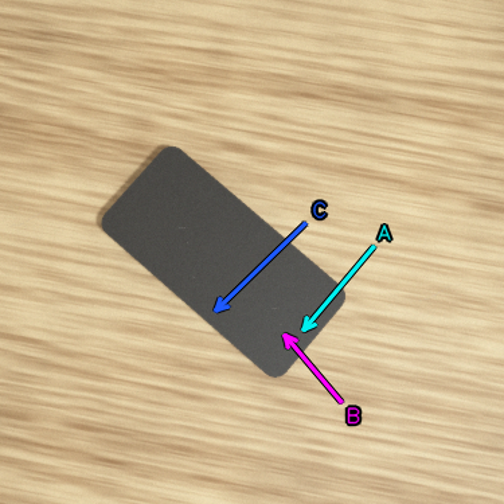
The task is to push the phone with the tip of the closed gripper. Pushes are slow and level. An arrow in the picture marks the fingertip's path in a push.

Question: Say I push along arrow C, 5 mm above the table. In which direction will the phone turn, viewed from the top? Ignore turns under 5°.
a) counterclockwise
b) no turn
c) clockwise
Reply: c
